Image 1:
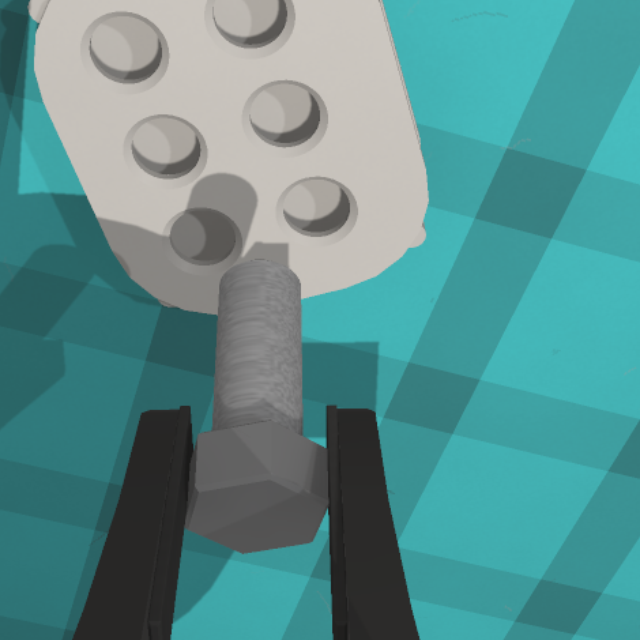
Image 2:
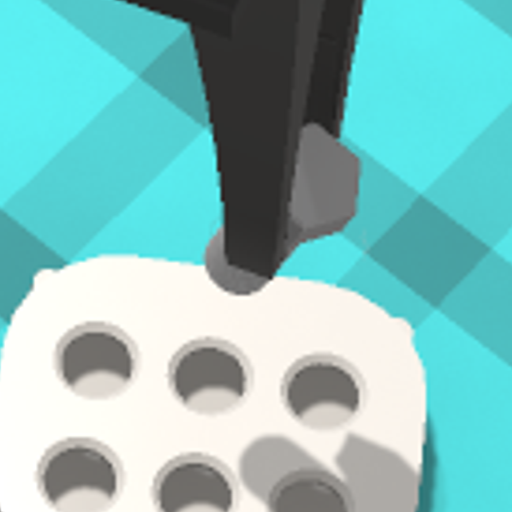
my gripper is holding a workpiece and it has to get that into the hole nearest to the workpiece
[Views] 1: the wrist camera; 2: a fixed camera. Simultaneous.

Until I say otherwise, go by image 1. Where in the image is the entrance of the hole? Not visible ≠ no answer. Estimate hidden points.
(284, 119)
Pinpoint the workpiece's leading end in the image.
(260, 280)
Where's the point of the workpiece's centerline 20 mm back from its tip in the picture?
(257, 406)
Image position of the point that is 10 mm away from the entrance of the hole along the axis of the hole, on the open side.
(284, 149)
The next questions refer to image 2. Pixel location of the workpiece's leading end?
(235, 265)
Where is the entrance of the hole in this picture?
(210, 376)
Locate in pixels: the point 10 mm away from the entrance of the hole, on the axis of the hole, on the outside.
(216, 348)
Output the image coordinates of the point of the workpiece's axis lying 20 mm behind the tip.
(277, 214)
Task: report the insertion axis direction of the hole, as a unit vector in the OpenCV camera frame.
[-0.07, 0.51, 0.86]
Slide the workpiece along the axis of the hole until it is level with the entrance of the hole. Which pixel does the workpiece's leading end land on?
(210, 394)
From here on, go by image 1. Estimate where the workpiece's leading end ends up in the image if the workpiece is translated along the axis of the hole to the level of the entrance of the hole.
(267, 126)
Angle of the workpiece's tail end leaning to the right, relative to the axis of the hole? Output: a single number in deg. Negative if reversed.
1
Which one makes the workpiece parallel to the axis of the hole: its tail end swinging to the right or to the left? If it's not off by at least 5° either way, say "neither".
neither
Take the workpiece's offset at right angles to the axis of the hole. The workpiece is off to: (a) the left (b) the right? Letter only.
a
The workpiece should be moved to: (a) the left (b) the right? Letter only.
b
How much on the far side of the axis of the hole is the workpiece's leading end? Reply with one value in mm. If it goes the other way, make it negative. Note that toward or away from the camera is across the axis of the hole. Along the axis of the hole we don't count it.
1
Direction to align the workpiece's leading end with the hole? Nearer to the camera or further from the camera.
nearer
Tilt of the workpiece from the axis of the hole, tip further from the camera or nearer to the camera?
nearer
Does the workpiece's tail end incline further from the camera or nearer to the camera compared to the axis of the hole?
further
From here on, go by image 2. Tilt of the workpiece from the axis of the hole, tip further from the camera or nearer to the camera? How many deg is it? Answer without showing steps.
3° further
